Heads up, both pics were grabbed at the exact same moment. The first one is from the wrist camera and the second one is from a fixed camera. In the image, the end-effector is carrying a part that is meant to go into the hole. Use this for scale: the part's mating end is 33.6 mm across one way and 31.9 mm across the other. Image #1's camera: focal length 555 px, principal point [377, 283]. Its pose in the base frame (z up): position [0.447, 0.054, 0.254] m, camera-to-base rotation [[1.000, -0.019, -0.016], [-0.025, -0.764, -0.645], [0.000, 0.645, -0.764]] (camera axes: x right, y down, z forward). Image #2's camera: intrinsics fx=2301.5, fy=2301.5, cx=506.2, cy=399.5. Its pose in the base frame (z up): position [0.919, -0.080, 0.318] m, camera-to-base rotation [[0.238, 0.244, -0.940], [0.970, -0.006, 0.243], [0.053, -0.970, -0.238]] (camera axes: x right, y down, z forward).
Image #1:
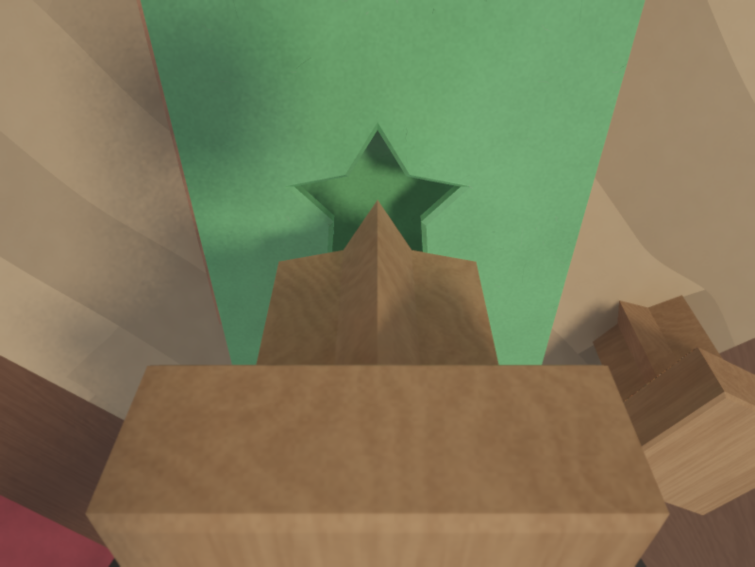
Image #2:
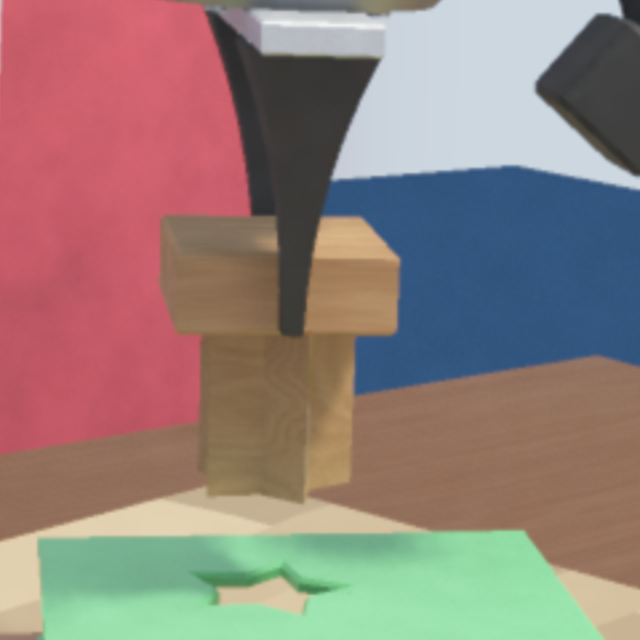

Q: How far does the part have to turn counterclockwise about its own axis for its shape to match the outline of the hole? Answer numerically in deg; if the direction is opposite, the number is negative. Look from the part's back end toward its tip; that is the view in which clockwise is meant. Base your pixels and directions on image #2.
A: 0.0
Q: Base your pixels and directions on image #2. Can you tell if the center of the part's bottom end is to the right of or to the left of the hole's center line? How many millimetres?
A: 0.0 mm
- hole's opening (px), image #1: [377, 212]
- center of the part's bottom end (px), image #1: [377, 285]
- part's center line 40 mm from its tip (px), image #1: [377, 499]
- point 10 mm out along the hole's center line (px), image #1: [377, 240]
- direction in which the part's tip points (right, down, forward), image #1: [0.00, -0.64, 0.76]
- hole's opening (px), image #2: [265, 587]
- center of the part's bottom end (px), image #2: [268, 482]
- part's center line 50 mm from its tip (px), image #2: [275, 254]
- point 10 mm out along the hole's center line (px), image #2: [266, 543]
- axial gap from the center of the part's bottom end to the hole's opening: 23.7 mm
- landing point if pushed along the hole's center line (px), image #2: [265, 587]
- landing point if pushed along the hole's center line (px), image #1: [377, 212]
